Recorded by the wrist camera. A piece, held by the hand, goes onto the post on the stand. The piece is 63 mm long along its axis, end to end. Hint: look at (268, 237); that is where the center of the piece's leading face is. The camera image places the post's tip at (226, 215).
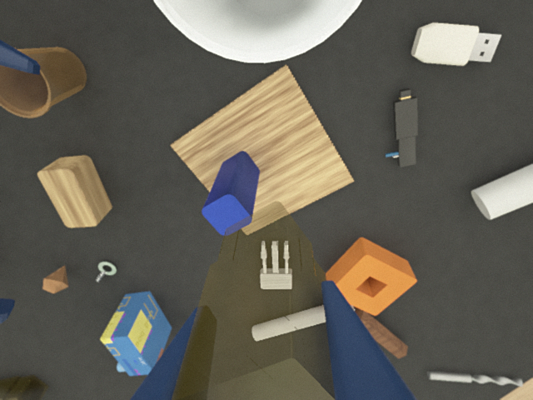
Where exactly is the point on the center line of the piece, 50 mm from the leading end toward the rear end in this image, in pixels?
(262, 355)
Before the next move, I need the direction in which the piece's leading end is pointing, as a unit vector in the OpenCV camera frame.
[0.04, -0.50, 0.86]
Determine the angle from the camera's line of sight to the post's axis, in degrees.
36°
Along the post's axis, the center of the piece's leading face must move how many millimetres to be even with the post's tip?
24.9 mm
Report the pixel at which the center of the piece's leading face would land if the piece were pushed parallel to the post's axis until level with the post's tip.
(271, 204)
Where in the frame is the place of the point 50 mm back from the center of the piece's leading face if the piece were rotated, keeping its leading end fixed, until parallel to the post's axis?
(258, 357)
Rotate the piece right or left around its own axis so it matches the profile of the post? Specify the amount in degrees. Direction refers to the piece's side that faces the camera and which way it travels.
0°
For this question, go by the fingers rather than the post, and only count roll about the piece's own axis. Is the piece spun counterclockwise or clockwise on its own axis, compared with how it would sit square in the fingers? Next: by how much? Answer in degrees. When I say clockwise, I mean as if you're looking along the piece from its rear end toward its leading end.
Counterclockwise, 15°
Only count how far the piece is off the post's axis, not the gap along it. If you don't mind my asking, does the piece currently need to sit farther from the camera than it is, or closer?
farther
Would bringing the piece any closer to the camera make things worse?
Yes
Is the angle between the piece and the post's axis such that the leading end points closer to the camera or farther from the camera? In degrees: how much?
Farther, 2°
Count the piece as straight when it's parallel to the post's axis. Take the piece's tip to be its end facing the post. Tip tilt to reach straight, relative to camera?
2° toward the camera.
